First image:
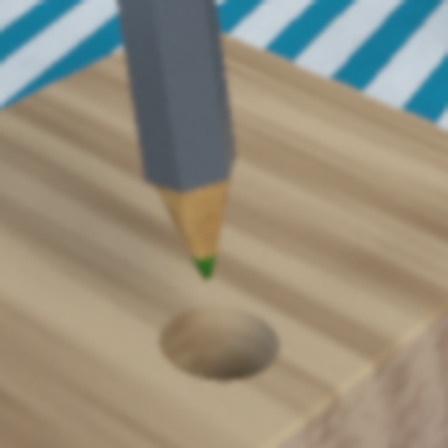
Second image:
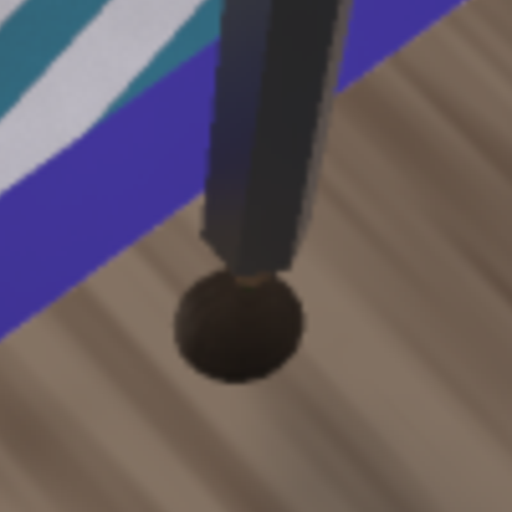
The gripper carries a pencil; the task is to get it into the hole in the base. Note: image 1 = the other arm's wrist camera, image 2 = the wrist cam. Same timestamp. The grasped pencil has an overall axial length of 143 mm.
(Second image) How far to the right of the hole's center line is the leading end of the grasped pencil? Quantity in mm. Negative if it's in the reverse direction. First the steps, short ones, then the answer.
Leading end at (247, 285), hole at (238, 324)
Gap along the axis ≈ 8.3 mm
Pushed straight in, it lands at (256, 325)
Its miss has a component of 16.8 px right
Scale that way ≈ 10.43 px/mm
Offset = 16.8 / 10.43 = 1.6 mm
Answer: 1.6

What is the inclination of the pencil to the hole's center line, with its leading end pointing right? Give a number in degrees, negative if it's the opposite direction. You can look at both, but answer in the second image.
-8

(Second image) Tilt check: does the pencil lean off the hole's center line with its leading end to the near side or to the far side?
far side

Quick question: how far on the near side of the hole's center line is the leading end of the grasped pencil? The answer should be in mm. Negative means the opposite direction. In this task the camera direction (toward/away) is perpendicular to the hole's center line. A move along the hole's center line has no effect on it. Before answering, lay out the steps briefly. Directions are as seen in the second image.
The second image: leading end at (247, 285), hole at (238, 324)
The first image: leading end at (206, 277), hole at (219, 342)
Let g be the gap along the axis, d the offset away from the second image's camera, and s the offset to the right in the second image
s ≈ 1.6 mm
In the second image it looks 3.4 mm out along the axis: 0.46 g + 0.89 d - 0.01 s = 3.4
In the first image it looks 6.4 mm out along the axis: 0.79 g - 0.56 d - 0.25 s = 6.4
Solving: g = 8.3 mm, d = -0.4 mm
Answer: 0.4
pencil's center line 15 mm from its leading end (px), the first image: (188, 148)
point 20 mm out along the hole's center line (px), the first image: (229, 180)
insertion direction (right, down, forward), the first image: [-0.03, 0.86, 0.50]
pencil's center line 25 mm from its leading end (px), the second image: (264, 171)
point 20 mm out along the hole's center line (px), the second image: (215, 222)
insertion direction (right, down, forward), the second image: [0.02, 0.40, 0.92]
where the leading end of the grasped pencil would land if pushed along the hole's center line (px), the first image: (203, 342)

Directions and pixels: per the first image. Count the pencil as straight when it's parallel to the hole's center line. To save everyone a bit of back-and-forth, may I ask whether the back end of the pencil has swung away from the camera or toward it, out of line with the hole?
Away

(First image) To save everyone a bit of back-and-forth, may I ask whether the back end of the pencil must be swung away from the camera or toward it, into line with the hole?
Toward

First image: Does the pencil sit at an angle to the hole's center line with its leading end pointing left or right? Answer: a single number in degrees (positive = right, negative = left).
10

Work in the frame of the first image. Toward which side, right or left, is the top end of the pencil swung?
left
